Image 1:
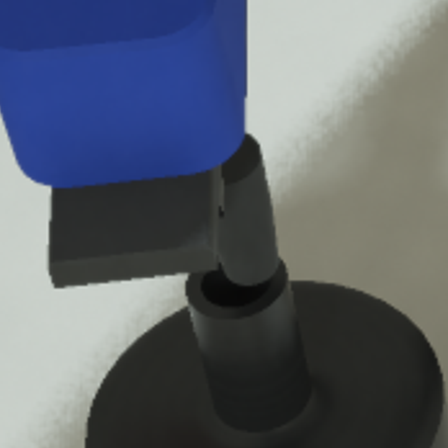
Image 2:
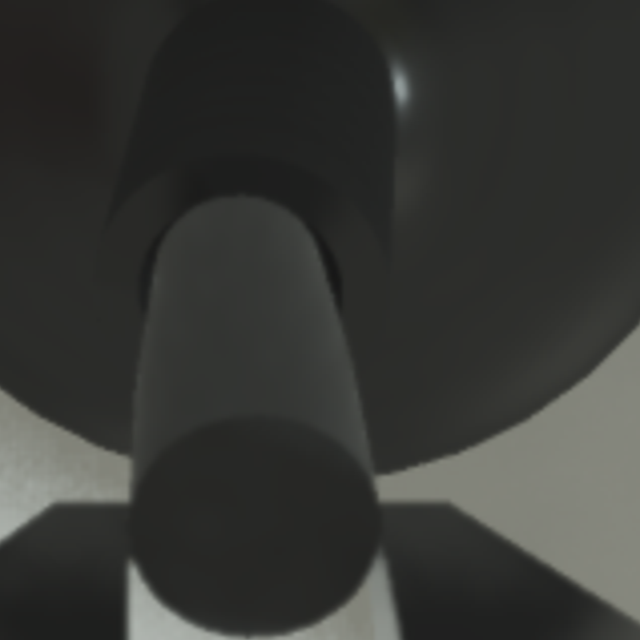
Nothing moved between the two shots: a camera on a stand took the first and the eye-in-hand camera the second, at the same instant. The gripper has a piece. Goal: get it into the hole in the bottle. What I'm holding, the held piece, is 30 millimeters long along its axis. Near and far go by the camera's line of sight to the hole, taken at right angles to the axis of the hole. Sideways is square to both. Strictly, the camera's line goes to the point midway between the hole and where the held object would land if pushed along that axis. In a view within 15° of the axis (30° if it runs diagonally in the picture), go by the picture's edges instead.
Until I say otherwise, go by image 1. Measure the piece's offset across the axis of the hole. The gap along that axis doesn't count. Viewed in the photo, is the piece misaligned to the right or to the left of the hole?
Right

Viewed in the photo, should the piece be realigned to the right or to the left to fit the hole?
Left

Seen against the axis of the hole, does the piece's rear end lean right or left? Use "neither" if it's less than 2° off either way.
neither

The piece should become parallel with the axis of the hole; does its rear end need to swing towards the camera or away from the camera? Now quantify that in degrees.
5° away

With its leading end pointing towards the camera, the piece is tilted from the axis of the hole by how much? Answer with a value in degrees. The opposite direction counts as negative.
-5

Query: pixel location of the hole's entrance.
x=236, y=281

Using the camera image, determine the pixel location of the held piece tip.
x=251, y=263

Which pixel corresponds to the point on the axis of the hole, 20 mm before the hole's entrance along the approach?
x=218, y=205

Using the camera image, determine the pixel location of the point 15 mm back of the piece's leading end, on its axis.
x=238, y=211

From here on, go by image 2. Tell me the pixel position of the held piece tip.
x=237, y=272

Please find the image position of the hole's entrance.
x=240, y=293

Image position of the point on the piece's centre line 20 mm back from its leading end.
x=248, y=431

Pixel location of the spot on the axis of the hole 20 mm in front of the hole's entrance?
x=216, y=447

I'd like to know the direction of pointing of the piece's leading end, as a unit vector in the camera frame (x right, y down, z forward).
[0.00, -0.42, 0.91]

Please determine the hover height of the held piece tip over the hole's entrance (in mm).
4

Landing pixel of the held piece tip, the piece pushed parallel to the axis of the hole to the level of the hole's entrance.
x=242, y=242

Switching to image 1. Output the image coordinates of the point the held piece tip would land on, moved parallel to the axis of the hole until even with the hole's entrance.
x=255, y=279
